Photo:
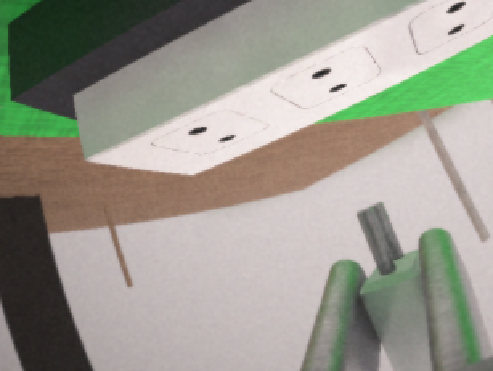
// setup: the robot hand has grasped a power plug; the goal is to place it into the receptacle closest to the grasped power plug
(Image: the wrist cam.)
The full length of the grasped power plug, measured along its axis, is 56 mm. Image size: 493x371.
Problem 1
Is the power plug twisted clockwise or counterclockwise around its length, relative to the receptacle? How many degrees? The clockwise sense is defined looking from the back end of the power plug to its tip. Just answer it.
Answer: 0.0°
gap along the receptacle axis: 38 mm
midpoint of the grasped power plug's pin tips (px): [369, 206]
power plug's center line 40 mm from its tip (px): [423, 335]
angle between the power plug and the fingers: 72.7°
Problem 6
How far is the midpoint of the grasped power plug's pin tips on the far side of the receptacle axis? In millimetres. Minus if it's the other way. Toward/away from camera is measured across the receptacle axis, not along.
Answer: -3
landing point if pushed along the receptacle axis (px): [316, 83]
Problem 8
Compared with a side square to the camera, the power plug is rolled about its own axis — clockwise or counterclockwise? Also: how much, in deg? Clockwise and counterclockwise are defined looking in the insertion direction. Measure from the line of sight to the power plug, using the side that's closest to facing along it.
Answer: counterclockwise, 10.7°
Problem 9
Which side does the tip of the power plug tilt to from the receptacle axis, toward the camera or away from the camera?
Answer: toward
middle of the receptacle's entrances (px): [330, 81]
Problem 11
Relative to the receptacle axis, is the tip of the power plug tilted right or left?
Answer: right
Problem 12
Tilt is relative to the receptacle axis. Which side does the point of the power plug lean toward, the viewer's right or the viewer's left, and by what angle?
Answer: The viewer's right, 3.2°
